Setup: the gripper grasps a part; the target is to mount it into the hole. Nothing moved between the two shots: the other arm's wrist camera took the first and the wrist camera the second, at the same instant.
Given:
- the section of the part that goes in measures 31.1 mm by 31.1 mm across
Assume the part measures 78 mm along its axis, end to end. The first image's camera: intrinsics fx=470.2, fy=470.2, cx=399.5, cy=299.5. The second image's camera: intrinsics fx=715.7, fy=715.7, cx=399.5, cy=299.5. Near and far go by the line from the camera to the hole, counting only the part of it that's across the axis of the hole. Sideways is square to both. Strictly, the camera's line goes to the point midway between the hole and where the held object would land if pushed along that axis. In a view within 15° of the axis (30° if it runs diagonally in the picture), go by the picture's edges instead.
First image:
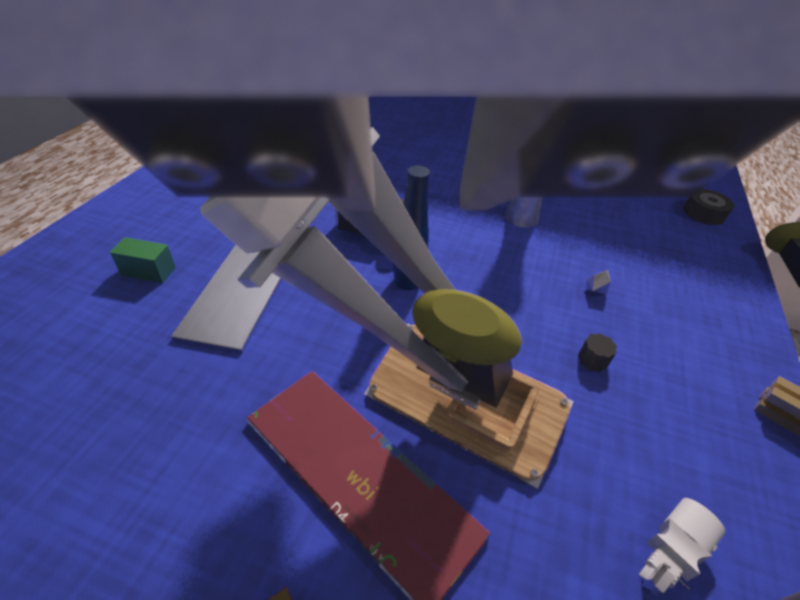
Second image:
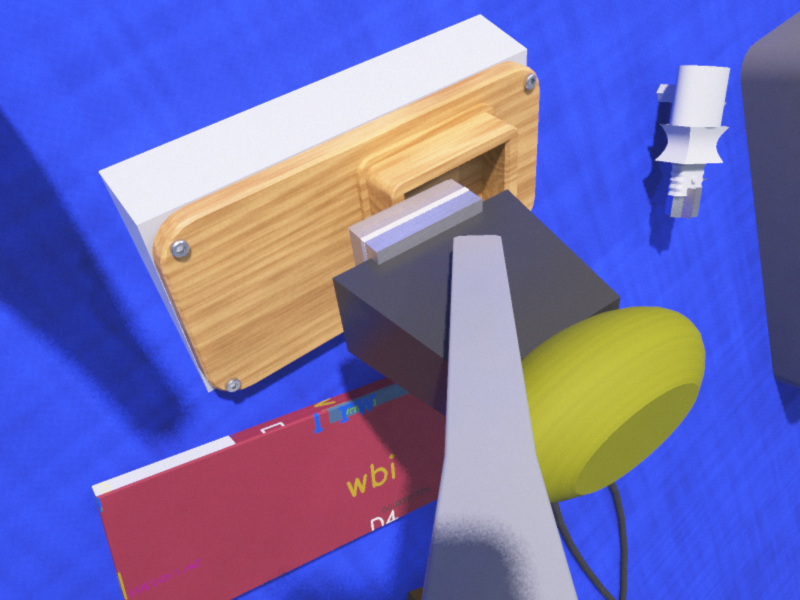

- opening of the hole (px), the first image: (493, 399)
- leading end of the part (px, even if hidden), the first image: (463, 377)
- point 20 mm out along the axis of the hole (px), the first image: (496, 388)
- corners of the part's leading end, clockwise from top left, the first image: (453, 348), (496, 368), (475, 409), (431, 387)
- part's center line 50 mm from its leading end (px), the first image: (464, 341)
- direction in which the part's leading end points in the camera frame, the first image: [0.11, 0.53, 0.84]
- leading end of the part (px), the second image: (404, 249)
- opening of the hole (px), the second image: (461, 221)
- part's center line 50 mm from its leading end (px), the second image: (536, 356)
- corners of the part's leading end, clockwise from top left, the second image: (348, 227), (445, 180), (451, 269), (364, 316)
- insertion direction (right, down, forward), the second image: [-0.60, -0.51, 0.62]
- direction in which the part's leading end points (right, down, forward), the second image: [-0.57, -0.50, 0.65]
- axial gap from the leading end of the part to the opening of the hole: 2.2 mm
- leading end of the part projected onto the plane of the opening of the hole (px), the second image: (399, 246)
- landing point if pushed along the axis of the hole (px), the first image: (463, 379)
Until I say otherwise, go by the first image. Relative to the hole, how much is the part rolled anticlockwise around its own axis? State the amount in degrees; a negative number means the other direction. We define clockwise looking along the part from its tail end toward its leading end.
0
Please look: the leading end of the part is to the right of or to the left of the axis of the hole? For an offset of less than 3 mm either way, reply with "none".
left
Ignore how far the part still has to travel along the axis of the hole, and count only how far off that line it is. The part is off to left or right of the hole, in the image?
Left
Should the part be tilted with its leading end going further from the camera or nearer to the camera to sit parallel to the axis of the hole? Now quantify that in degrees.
further, 2°
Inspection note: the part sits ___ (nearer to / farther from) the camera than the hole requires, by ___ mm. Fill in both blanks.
Farther from, 9.0 mm
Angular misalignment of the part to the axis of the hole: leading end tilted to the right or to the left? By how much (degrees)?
right, 1°
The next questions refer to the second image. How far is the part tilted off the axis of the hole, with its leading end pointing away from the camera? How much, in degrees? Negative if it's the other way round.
2
